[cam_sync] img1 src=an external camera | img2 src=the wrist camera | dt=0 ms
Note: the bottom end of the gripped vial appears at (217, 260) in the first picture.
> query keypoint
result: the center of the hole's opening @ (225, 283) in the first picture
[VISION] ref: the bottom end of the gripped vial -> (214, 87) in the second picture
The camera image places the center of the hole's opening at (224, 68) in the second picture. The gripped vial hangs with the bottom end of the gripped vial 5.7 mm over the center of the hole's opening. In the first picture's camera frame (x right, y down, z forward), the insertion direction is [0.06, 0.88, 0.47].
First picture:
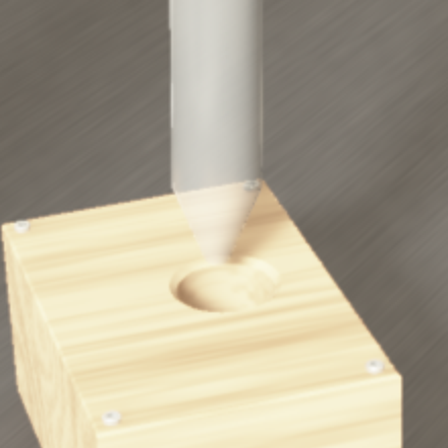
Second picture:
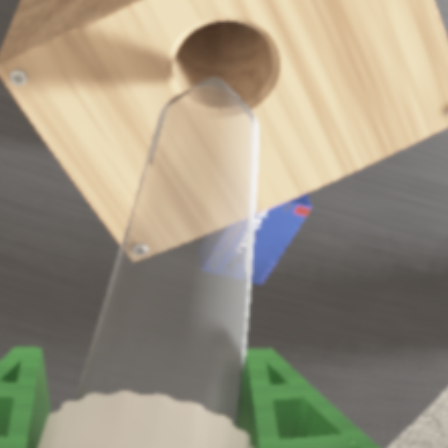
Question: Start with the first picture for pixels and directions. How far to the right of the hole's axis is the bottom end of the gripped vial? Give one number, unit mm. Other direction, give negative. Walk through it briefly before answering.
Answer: Tip at (217, 260), hole at (225, 283)
Gap along the axis ≈ 5.7 mm
Pushed straight in, it lands at (218, 277)
Its miss has a component of 7.1 px to the left
Scale that way ≈ 3.4 px/mm
Offset = 7.1 / 3.4 = 2.1 mm
Final answer: -2.1
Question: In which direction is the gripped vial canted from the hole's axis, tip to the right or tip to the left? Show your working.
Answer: Tip at (217, 260)
50 mm back along its center line: (216, 98)
If it were straight, that would be at (210, 109)
The difference has a component of 7.0 px to the right
At about 3.51 px/mm, that's 7.0 / 3.51 = 2.0 mm
Its tail end leans asin(2.0 / 50) = 2° that way, so its tip points to the left
Final answer: left
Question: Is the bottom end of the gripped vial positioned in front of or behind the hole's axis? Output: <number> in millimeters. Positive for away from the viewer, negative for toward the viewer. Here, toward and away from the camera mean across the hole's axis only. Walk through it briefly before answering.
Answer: The first picture: tip at (217, 260), hole at (225, 283)
The second picture: tip at (214, 87), hole at (224, 68)
Let g be the gap along the axis, d the offset away from the first picture's camera, and s the offset to the right in the first picture
s ≈ -2.1 mm
In the first picture it looks 6.7 mm out along the axis: 0.86 g + 0.51 d = 6.7
In the second picture it looks -3.6 mm across the axis (right is positive): -1.0 d + 0.01 s = -3.6
Solving: g = 5.7 mm, d = 3.6 mm
Final answer: 3.6
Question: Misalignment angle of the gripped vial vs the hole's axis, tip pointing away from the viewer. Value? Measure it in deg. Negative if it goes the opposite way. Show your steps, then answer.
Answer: Tip at (217, 260)
50 mm back along its center line: (216, 98)
If it were straight, that would be at (210, 109)
The difference has a component of 11.8 px away from the viewer
At about 1.54 px/mm, that's 11.8 / 1.54 = 7.7 mm
Its tail end leans asin(7.7 / 50) = 9° that way, so its tip points toward the viewer
Final answer: -9
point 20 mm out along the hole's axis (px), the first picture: (222, 224)
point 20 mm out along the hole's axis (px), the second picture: (231, 105)
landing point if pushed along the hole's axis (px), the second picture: (212, 77)
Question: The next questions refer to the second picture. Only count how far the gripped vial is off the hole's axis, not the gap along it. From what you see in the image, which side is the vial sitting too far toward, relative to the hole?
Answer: The left
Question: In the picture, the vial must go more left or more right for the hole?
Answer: More right
